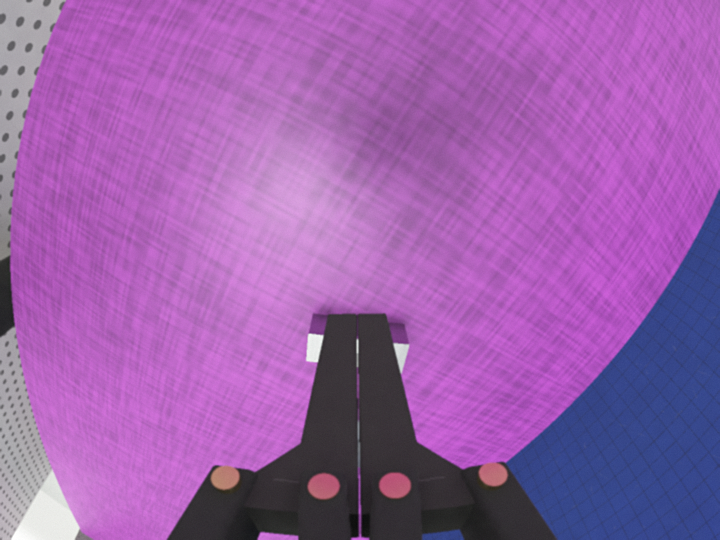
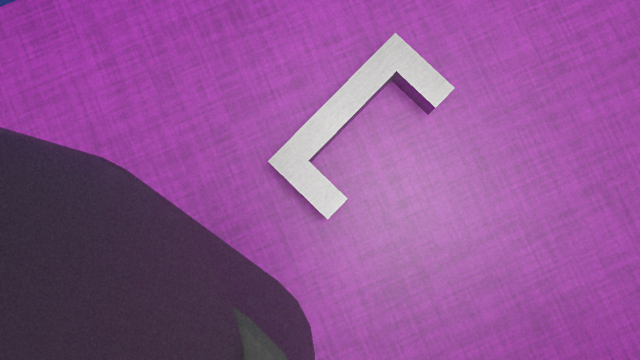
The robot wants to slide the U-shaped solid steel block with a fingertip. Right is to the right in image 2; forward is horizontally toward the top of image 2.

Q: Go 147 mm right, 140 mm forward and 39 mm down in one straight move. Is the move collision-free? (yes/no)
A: yes
